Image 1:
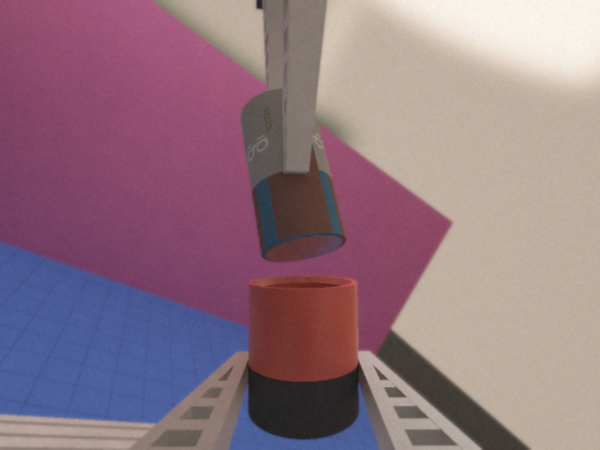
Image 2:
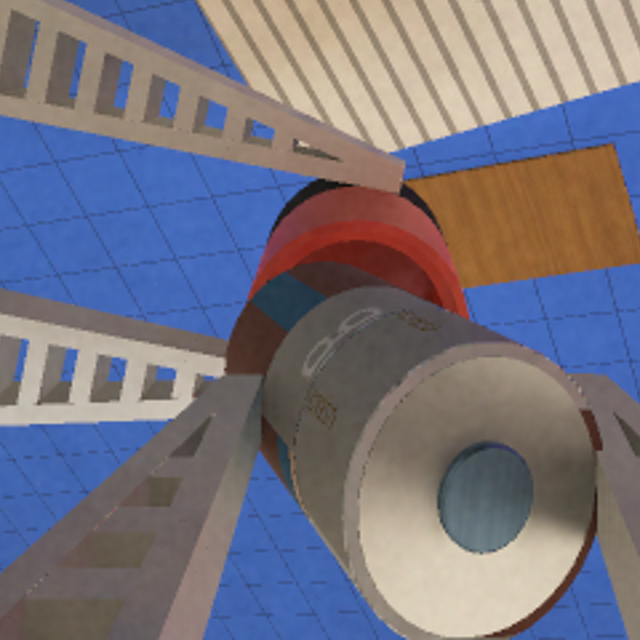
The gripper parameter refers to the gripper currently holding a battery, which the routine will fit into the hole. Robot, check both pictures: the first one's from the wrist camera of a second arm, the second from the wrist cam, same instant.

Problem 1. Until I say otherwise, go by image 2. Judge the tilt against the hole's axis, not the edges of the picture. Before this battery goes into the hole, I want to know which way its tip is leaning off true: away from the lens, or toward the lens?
Away from the lens

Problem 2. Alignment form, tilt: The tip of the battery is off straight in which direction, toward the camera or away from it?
The tip is off straight by 8° away from the camera.

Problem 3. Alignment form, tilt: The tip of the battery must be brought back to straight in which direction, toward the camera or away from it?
The tip must be brought back 8° toward the camera.

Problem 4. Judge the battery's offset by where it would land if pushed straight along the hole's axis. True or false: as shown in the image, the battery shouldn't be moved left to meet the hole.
True

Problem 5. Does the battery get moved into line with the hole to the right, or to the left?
right

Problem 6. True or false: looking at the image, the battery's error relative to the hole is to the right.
False

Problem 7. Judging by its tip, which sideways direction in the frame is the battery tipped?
Left
